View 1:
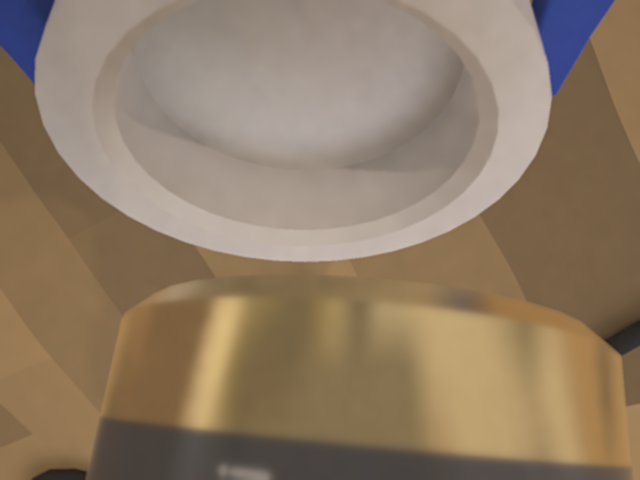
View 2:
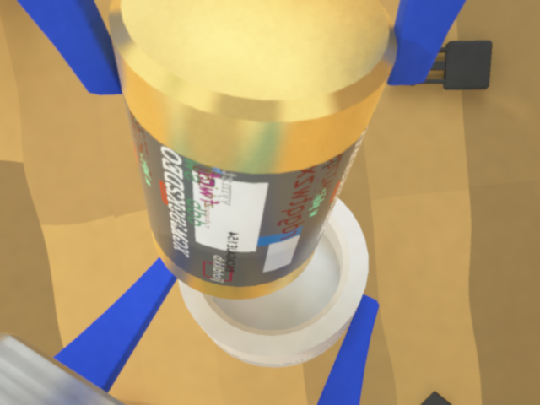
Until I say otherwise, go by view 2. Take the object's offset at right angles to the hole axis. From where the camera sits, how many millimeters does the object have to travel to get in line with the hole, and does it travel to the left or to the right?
8.2 mm, to the right

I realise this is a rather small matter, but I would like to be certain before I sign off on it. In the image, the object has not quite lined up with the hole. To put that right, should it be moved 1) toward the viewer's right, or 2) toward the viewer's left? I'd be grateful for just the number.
1

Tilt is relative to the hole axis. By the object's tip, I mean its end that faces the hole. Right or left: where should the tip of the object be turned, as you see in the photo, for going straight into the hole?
right

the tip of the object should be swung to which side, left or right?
right

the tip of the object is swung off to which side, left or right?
left

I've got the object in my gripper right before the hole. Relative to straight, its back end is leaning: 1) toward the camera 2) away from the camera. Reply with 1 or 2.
2

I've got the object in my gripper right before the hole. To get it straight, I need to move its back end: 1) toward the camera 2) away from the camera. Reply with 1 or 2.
1

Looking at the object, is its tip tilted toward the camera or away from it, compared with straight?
toward
